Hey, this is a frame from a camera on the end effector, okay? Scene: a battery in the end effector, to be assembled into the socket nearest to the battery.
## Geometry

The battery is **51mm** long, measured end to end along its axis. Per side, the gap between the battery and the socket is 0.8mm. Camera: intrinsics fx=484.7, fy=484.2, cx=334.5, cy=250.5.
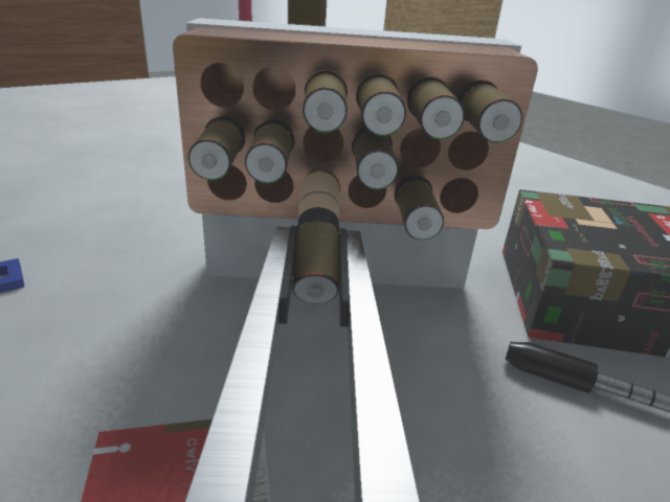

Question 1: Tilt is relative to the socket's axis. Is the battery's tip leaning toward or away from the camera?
It's leaning toward the camera.

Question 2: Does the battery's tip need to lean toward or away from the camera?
It needs to lean away from the camera.

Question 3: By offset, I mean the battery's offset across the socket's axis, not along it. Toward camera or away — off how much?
6.2 mm toward the camera.
